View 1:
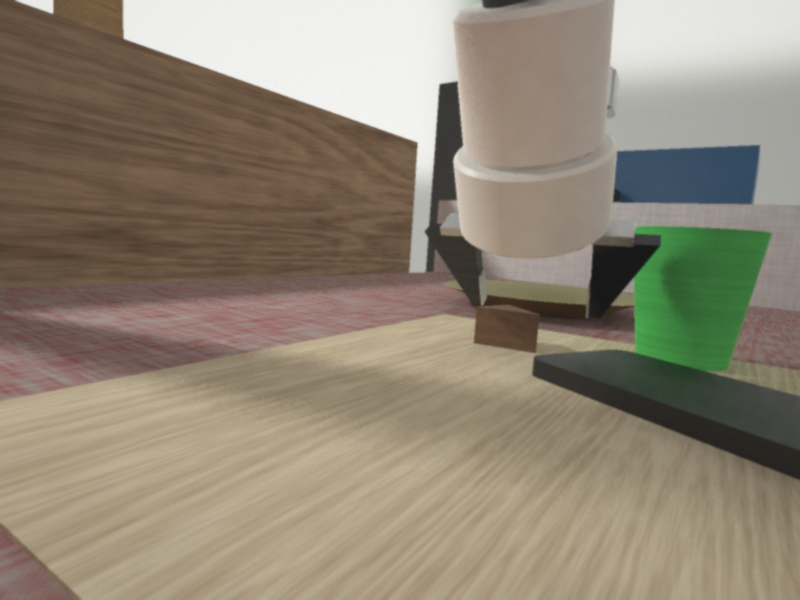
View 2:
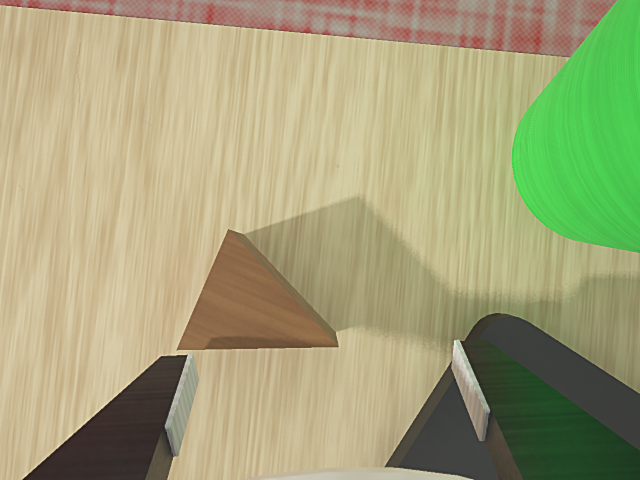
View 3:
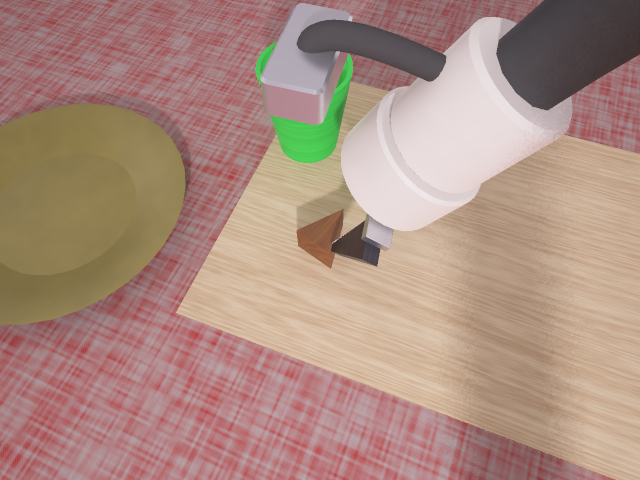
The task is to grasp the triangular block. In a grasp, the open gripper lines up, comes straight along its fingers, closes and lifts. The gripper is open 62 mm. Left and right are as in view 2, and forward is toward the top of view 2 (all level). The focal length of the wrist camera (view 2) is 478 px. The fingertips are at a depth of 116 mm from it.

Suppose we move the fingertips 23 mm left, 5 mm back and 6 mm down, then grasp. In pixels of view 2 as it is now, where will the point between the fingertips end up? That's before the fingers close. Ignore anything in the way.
[232, 375]

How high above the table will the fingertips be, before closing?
23 mm

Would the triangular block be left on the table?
Yes

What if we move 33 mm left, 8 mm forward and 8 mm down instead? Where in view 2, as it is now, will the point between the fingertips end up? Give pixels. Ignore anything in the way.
[196, 321]

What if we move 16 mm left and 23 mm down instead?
[269, 342]

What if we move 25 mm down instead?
[323, 342]

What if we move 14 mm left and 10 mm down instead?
[270, 352]

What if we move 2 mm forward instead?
[324, 353]
